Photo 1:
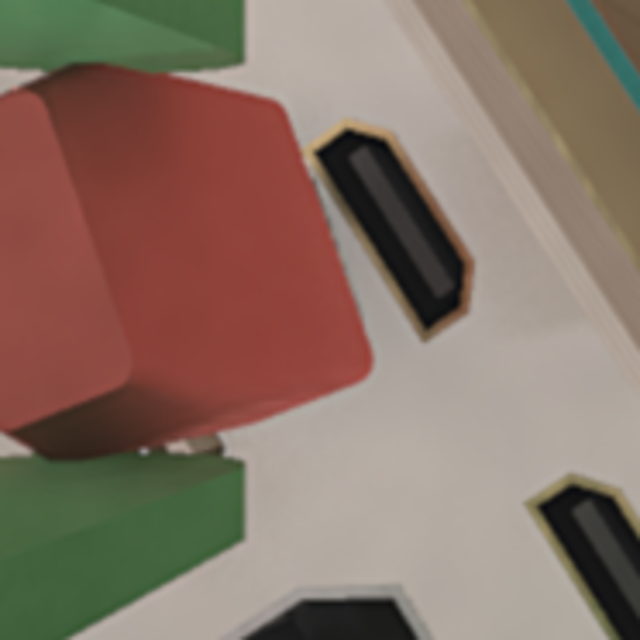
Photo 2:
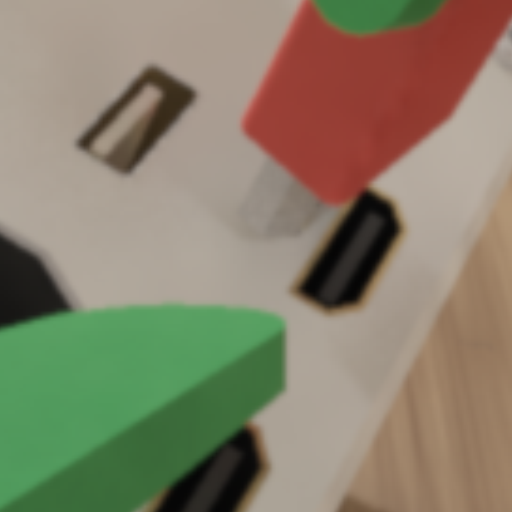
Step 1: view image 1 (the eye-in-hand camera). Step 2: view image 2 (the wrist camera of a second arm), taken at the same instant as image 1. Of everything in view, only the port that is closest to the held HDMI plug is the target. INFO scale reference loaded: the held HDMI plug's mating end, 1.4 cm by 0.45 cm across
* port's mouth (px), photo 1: (397, 221)
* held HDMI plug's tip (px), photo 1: (311, 262)
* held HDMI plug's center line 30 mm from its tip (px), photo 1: (92, 261)
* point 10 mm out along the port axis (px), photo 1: (346, 217)
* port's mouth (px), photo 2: (356, 251)
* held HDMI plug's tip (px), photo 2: (308, 193)
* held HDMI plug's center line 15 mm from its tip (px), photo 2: (378, 70)
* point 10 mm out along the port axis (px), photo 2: (403, 174)
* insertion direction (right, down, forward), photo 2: [-0.44, 0.69, 0.58]
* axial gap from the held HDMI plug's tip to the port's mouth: 2.2 mm
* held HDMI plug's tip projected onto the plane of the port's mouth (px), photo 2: (299, 209)
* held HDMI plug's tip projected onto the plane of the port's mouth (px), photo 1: (323, 262)

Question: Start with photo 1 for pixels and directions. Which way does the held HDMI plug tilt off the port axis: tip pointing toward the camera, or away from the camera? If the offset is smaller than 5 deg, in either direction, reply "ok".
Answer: ok

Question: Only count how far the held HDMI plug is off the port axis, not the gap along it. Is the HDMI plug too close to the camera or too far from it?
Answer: Too far

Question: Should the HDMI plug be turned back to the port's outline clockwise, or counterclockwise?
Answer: counterclockwise

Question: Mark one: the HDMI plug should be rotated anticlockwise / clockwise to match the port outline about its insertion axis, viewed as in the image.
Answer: anticlockwise
